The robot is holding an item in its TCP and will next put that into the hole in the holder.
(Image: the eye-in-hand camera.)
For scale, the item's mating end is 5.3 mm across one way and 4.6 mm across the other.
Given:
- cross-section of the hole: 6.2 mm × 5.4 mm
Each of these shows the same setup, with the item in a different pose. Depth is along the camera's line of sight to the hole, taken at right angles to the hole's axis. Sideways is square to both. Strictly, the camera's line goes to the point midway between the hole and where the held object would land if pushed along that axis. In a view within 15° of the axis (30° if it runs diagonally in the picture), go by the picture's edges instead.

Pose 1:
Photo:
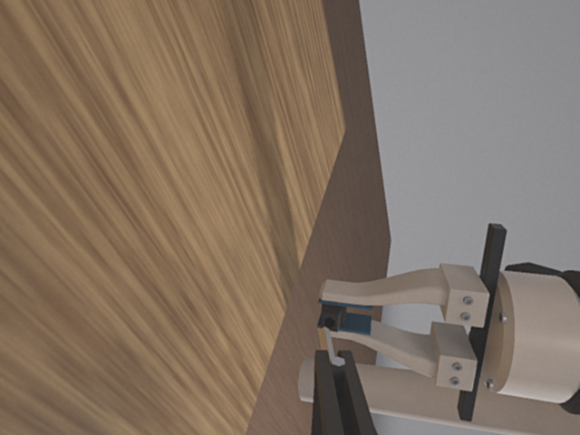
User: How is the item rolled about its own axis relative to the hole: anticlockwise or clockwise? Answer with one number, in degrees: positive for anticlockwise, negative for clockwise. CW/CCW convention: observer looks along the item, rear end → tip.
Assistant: 0
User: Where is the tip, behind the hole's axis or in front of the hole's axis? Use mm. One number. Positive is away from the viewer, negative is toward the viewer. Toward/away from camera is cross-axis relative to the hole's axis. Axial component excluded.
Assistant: -3
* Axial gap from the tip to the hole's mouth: 14 mm

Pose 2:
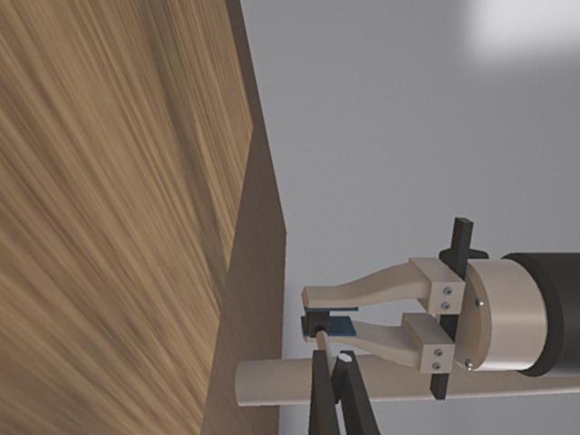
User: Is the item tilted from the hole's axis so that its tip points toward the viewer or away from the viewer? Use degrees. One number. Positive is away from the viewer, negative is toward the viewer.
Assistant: 4
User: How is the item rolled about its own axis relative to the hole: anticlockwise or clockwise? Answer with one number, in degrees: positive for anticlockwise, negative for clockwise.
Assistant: -13
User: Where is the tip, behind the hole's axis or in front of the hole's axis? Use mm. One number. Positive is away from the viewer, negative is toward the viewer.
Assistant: -4
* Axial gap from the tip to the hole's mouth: 10 mm

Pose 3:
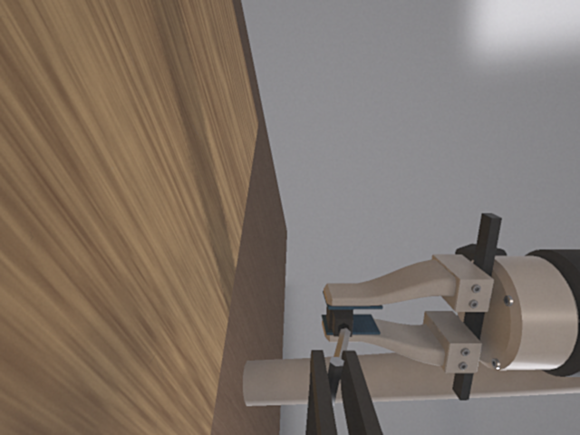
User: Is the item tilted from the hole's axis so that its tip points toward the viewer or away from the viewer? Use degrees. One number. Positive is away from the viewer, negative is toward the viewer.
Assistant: 5
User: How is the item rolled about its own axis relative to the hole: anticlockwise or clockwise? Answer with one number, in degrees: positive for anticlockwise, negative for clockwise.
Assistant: -7
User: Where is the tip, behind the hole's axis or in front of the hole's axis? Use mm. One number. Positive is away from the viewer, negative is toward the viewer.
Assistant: -2
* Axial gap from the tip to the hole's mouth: 7 mm

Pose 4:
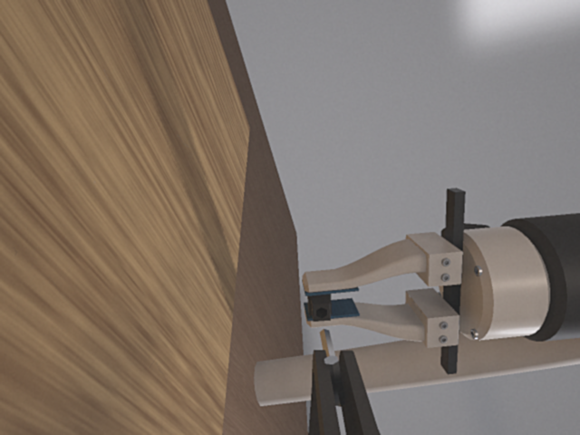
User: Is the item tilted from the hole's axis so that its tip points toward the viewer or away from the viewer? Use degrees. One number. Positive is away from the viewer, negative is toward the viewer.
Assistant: 1
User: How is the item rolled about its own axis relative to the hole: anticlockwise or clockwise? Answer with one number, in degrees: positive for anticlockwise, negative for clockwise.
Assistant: 7
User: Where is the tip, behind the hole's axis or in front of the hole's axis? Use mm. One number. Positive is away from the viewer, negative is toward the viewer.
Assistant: 3
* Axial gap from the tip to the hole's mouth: 13 mm

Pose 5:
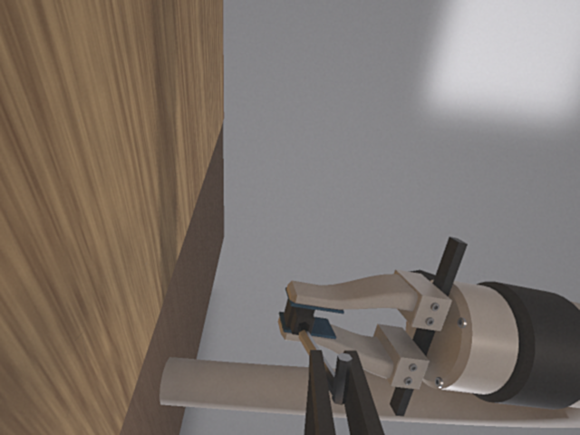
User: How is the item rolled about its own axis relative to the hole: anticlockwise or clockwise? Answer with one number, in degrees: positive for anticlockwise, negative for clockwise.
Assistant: 8
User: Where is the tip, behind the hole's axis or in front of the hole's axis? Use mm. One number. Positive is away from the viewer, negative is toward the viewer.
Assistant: 1
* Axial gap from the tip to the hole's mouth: 3 mm

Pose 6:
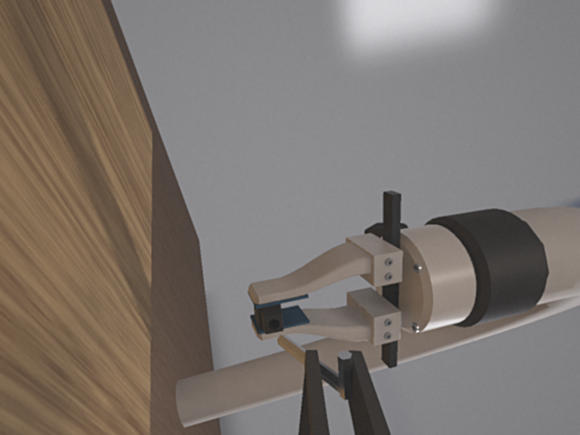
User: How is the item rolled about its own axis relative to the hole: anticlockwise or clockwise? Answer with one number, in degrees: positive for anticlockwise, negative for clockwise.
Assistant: 2
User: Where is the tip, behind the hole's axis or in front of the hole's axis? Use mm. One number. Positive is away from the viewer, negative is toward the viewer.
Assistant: 1
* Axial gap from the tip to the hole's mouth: 11 mm

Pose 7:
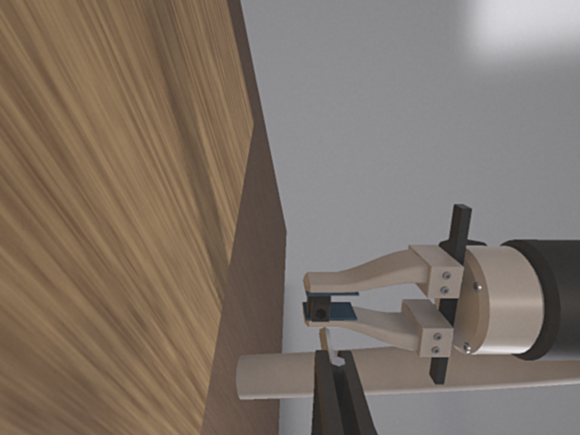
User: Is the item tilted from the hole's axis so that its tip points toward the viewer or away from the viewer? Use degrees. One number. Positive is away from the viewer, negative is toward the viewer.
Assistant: 0
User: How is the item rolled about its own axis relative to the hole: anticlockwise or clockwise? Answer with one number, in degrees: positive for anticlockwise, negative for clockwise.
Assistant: 0
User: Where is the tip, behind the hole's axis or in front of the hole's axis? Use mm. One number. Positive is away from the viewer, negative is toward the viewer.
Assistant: 0
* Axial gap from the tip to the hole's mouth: 16 mm

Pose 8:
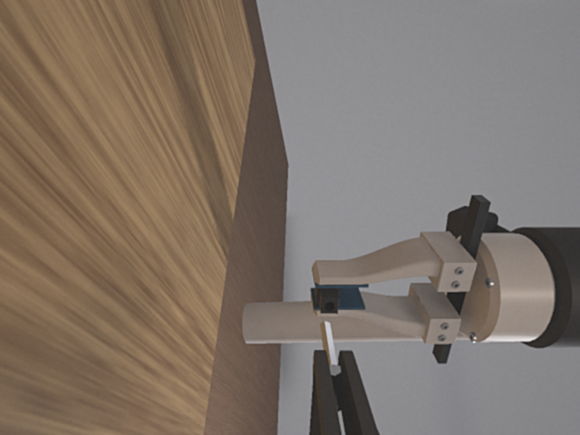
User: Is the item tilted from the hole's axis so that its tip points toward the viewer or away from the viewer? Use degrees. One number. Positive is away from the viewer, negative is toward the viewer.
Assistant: 2
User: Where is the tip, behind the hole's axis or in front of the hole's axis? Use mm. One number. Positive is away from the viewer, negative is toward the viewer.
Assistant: -3
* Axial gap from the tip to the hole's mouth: 16 mm
